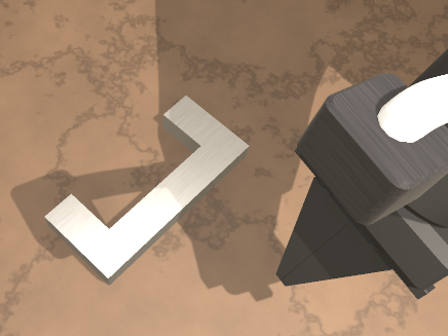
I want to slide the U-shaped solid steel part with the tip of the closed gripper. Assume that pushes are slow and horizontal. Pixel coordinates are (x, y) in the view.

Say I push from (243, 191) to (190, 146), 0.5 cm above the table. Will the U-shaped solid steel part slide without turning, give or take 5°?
No.
